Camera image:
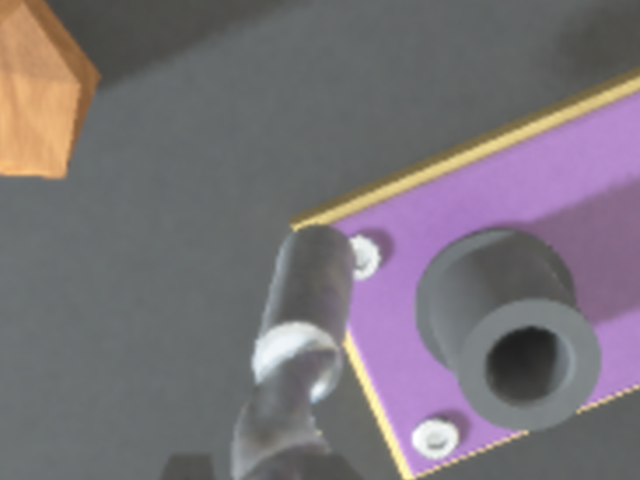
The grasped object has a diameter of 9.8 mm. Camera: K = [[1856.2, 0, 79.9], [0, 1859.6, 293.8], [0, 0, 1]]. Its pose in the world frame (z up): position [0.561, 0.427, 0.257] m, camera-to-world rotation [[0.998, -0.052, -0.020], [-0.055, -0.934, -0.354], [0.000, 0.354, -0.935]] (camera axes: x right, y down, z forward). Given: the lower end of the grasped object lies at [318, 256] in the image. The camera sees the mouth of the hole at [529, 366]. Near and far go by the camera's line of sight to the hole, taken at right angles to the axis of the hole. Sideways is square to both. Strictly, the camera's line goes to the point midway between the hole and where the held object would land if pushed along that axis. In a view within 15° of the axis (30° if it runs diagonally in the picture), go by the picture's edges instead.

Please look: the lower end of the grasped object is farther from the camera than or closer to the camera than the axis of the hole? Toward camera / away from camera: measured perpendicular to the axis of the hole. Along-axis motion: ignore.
closer

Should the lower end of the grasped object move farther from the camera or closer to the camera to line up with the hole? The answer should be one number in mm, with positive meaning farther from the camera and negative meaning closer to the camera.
27.1

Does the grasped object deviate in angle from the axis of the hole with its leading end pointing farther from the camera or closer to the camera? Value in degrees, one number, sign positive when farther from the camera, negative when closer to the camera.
5

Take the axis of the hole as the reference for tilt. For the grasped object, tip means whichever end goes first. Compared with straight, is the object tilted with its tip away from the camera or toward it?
It's tilted with its tip away from the camera.

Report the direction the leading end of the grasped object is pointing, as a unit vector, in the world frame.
[0.18, -0.01, -0.98]

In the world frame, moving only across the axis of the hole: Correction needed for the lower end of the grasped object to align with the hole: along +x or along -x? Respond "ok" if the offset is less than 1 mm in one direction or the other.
+x

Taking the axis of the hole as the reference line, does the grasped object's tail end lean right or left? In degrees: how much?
left, 9°

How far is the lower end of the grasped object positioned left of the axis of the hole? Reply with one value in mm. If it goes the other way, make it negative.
18.6

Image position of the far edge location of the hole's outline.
[545, 399]

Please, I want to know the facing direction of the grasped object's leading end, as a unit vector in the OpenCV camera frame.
[0.18, -0.35, 0.92]

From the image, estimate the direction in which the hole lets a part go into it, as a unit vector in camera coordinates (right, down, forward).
[0.00, -0.35, 0.94]

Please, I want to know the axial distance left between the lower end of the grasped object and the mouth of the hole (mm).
0.9 mm

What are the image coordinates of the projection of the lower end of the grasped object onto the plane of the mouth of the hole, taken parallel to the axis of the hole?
[317, 254]

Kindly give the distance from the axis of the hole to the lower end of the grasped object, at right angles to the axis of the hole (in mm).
32.8 mm
